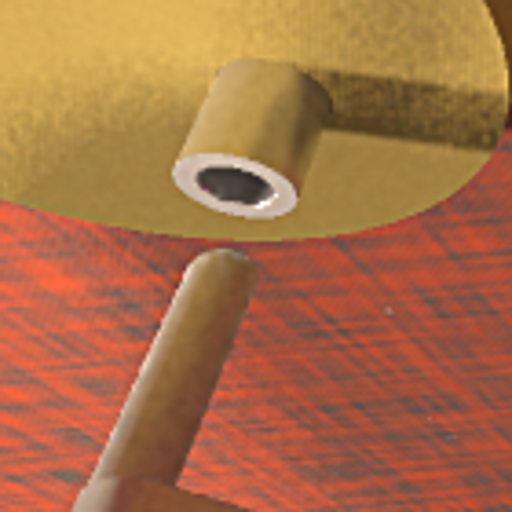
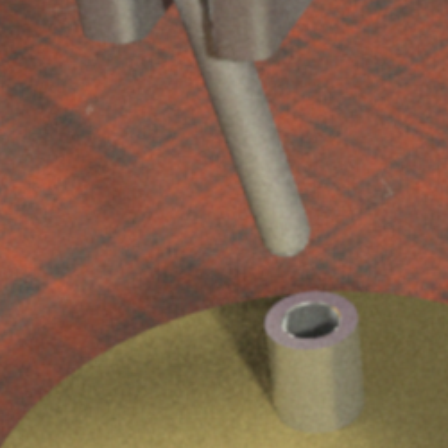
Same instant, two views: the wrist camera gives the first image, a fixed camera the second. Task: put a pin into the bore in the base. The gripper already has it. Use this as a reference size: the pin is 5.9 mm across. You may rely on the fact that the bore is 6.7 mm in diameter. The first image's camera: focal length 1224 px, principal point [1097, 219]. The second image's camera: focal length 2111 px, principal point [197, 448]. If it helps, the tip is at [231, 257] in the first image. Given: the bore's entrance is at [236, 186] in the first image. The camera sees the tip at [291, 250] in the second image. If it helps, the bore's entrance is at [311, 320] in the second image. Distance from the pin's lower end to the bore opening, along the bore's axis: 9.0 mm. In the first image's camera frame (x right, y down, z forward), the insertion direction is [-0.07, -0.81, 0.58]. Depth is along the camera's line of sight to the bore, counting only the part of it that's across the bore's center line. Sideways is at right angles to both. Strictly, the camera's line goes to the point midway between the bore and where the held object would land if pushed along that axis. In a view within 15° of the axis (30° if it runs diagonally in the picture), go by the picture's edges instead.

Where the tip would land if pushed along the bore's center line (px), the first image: [260, 185]
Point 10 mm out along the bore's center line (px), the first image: [202, 266]
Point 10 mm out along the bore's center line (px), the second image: [304, 252]

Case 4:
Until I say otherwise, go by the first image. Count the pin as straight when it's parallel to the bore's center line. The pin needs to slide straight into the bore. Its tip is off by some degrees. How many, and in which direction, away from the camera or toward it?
11 degrees, away from the camera.

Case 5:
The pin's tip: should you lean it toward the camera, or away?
toward
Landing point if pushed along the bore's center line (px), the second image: [298, 311]
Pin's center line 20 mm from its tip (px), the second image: [242, 112]
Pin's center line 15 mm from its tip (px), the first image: [180, 374]

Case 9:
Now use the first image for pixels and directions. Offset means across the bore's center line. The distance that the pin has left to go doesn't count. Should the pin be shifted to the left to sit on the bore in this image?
Yes
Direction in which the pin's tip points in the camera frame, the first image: [-0.18, -0.70, 0.69]

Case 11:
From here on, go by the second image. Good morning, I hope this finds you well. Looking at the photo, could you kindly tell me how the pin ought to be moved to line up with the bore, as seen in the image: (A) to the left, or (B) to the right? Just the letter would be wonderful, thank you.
B
